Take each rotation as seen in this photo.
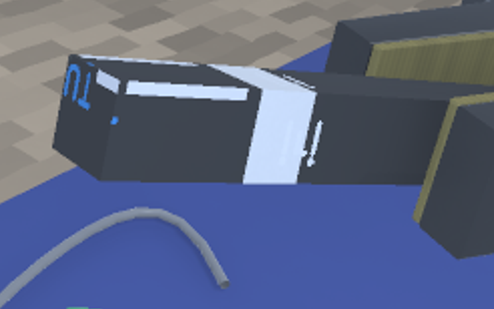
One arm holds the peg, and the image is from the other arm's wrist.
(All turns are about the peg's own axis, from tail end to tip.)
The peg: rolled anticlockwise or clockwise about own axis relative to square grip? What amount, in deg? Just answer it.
13° anticlockwise
